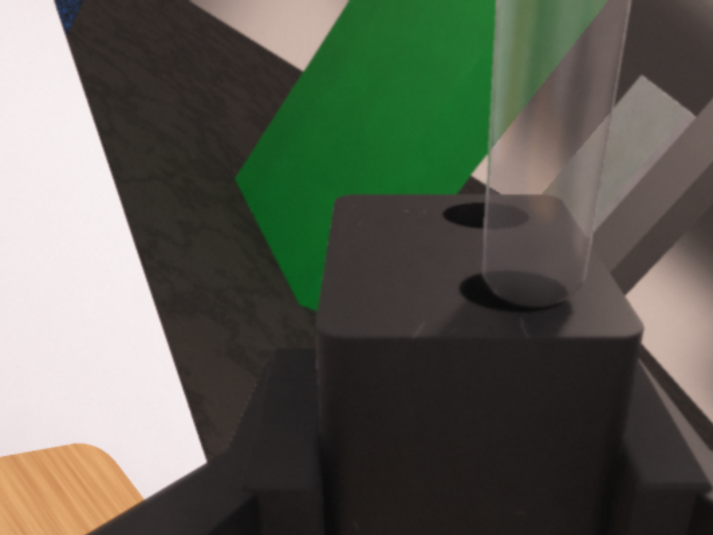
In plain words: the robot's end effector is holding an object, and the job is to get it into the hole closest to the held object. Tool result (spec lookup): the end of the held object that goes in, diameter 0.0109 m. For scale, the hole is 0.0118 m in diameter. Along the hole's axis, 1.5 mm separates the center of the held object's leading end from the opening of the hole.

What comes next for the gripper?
Swing the object's tail end 15° to the far side, pivoting on its tip. Move the object 2.0 mm left. Then guide it straight in.

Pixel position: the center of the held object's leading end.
(532, 277)

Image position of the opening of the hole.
(513, 290)

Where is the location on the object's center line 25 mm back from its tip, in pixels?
(558, 41)

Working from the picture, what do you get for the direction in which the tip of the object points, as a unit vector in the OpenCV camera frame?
[0.05, 0.70, 0.71]

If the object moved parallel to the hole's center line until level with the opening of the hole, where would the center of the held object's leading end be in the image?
(531, 290)

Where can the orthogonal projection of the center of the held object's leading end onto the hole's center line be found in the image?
(514, 277)
